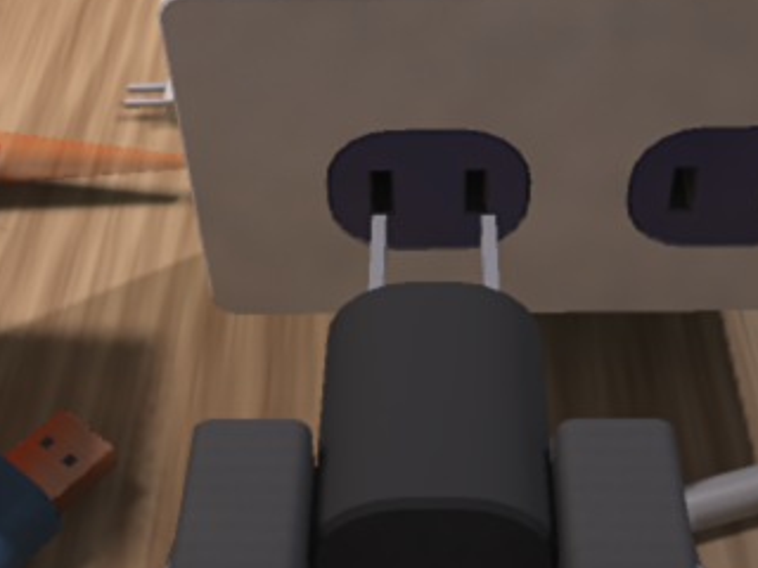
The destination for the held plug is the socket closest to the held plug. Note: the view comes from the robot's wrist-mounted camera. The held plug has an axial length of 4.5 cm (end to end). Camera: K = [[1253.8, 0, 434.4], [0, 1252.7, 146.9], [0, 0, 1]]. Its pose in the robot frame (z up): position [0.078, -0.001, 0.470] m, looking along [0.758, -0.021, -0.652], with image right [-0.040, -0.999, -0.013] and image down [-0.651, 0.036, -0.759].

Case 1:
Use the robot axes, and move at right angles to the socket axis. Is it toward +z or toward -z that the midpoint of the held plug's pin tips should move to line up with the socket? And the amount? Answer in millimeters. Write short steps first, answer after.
Move to the right ≈ -0.7 mm, along [-0.04, -1.00, -0.02]
Move away from the viewer ≈ 10.9 mm, along [0.00, 0.02, -1.00]
z: -0.7 × -0.02 + 10.9 × -1.0 = -10.9 mm
Final answer: 10.9 mm -z

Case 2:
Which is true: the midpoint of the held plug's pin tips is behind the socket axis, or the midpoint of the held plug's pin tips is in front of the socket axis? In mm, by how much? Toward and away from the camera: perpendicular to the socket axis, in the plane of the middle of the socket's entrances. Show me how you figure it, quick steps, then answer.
Tip at (433,231), socket at (428,192)
Gap along the axis ≈ 18.7 mm
Pushed straight in, it lands at (434,130)
Its miss has a component of 62.2 px toward the viewer
Scale that way ≈ 5.68 px/mm
Offset = 62.2 / 5.68 = 11.0 mm
Final answer: 11.0 mm in front

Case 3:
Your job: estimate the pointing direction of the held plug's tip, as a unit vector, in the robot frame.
[1.00, -0.04, 0.00]

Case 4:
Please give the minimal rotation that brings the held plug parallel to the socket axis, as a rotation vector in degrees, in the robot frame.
[0, 0, 0]

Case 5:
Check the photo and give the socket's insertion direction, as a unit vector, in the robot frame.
[1.00, -0.04, 0.00]
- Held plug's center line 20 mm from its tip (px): (433,364)
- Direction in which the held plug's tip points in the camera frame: [0.00, -0.65, 0.76]
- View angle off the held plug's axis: 45°
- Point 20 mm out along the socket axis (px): (428,302)
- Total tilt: 0°
